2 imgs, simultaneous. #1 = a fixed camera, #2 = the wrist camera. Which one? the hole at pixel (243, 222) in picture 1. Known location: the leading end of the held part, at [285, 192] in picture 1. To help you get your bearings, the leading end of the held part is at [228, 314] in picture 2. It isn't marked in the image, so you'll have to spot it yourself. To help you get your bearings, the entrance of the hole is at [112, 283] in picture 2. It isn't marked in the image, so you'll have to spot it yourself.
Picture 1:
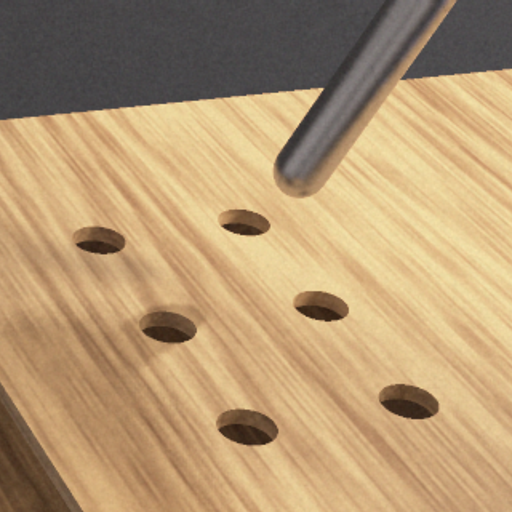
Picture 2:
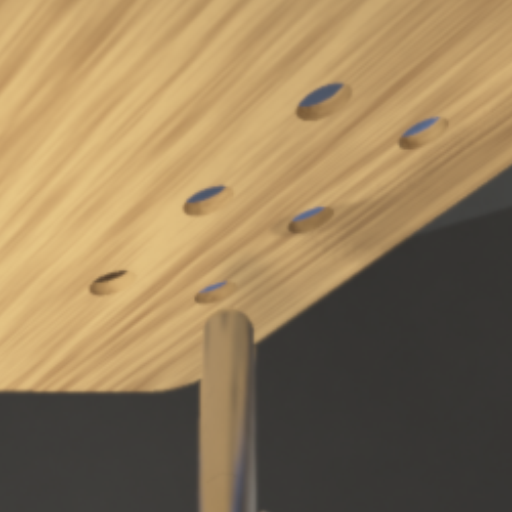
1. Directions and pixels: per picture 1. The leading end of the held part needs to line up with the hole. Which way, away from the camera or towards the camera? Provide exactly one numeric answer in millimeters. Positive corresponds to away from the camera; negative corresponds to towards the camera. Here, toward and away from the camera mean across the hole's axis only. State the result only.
11.6
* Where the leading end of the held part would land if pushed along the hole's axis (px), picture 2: [198, 232]
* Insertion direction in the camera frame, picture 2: [-0.32, -0.90, 0.30]
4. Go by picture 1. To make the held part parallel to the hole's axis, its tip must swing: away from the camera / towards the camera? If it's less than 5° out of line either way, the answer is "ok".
Away
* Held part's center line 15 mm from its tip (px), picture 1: [376, 63]
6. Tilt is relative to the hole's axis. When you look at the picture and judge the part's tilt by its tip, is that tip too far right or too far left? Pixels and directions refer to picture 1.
The tip is too far left.
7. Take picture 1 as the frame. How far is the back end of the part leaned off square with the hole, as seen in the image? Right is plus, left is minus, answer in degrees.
23°
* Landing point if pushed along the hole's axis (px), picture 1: [266, 282]
